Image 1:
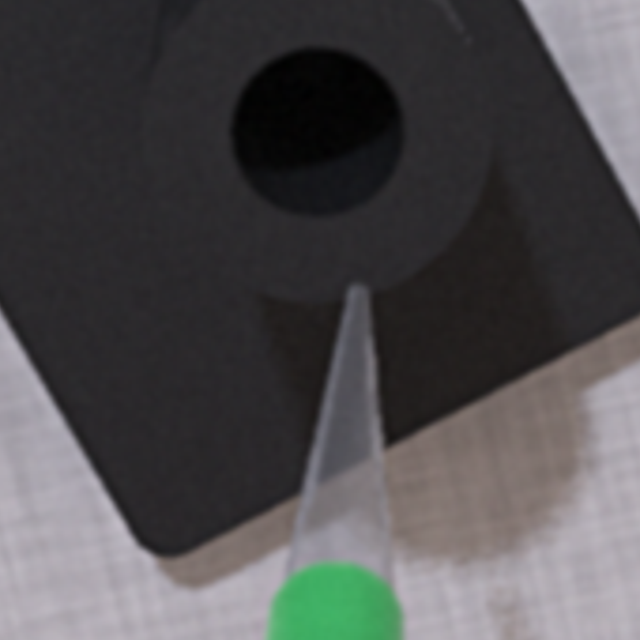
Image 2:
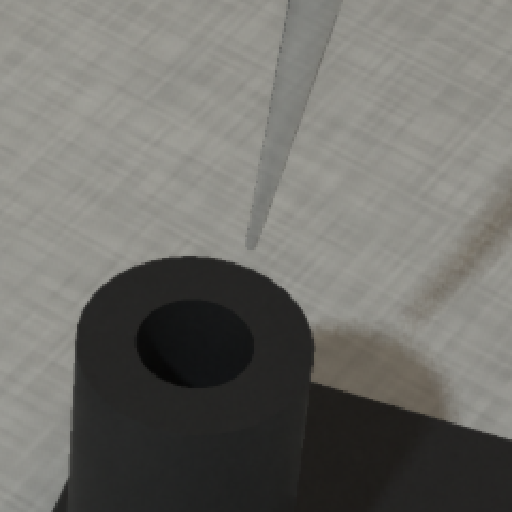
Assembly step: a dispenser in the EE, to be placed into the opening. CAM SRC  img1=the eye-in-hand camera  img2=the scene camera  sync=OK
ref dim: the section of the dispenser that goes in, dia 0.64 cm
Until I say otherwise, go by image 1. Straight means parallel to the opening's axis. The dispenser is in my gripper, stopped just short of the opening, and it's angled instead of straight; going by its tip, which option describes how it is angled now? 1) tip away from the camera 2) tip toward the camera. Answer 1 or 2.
2
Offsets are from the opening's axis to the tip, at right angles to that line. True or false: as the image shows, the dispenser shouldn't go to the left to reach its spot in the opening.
False
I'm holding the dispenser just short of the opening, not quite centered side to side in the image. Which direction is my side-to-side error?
Rightward.
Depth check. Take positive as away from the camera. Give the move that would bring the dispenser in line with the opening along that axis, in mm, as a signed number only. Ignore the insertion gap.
-10.5
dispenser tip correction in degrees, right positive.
-5
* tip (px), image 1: (358,292)
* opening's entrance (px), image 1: (317,132)
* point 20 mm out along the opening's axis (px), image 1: (330,205)
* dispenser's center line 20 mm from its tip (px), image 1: (350,409)
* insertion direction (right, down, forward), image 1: [0.00, -0.15, 0.99]
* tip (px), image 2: (250,245)
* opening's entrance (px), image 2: (194,343)
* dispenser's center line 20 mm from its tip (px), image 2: (284,116)
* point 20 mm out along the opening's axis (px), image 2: (206,215)
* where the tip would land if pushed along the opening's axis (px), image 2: (246,285)
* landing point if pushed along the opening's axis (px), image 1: (353,266)
